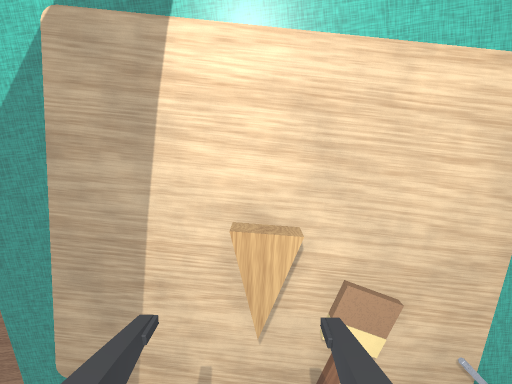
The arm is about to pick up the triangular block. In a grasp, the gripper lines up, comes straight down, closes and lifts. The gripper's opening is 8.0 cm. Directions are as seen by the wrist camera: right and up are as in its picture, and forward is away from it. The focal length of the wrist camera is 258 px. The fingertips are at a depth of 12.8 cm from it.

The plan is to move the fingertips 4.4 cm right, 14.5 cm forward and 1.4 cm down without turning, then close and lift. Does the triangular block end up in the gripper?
No.

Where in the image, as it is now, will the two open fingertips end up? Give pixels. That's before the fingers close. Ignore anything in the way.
[252, 264] and [327, 265]

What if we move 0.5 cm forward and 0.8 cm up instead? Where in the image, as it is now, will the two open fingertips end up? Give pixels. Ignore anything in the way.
[162, 298] and [318, 301]

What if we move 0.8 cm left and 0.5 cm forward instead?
[147, 314] and [302, 316]
